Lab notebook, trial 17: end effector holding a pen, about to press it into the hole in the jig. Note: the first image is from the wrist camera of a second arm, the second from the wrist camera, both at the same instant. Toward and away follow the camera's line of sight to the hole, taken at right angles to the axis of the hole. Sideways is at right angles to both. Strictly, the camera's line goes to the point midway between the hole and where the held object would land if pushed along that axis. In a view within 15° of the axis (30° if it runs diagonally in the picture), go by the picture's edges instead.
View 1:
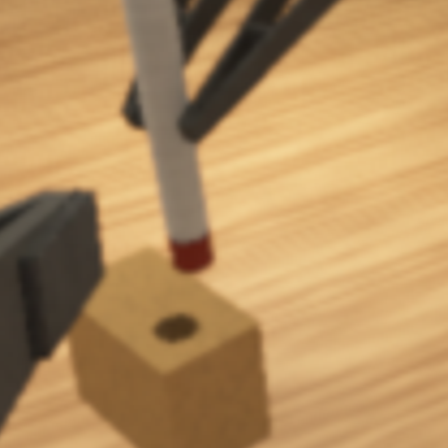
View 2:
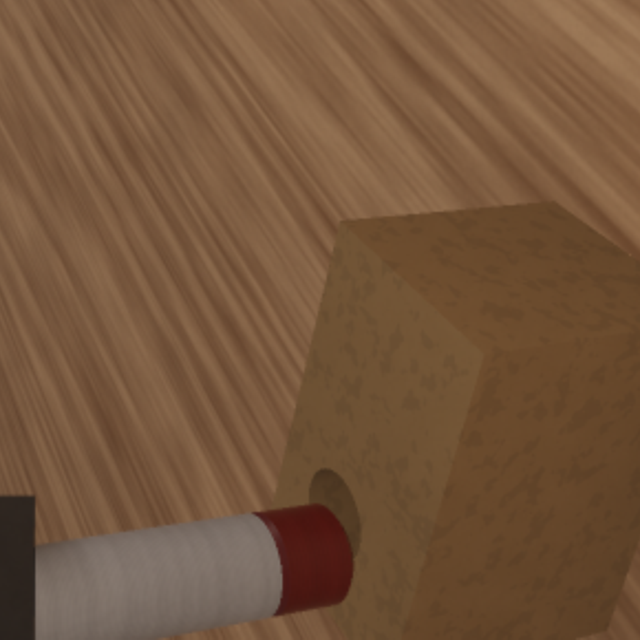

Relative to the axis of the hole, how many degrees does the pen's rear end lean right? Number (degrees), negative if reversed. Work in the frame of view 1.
-2

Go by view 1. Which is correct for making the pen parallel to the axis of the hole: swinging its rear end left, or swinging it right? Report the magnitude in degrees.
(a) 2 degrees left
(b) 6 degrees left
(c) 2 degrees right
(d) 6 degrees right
c

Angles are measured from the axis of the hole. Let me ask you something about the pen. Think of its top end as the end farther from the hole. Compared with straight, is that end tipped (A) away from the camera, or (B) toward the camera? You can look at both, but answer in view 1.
A

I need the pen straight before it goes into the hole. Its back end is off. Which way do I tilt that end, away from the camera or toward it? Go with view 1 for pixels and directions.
Toward the camera.

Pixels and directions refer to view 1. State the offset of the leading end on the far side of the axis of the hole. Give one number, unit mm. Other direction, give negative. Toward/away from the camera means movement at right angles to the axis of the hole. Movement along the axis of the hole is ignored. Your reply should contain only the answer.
+11.3

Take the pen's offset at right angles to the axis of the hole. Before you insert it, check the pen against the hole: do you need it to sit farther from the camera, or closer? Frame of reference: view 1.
Closer

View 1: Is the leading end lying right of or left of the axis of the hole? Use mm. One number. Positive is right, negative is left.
+6.1

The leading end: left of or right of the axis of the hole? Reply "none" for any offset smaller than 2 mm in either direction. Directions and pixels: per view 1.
right

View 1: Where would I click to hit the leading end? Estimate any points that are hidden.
(194, 264)

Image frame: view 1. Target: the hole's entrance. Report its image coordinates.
(176, 328)

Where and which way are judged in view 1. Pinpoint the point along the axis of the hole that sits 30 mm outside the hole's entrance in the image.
(159, 217)

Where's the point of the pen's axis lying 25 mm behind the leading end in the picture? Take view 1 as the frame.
(177, 170)

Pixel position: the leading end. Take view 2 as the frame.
(331, 552)

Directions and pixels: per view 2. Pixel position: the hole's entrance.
(333, 515)

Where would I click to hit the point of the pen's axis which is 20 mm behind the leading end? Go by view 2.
(172, 579)

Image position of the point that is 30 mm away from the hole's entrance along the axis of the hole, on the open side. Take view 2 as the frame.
(114, 561)

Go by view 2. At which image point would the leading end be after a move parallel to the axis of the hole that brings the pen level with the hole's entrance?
(398, 537)

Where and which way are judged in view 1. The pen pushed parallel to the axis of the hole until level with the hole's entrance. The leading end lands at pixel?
(198, 296)

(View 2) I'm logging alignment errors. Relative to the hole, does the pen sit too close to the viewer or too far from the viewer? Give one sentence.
It sits too close to the viewer.

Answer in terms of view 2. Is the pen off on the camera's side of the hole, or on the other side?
the camera's side
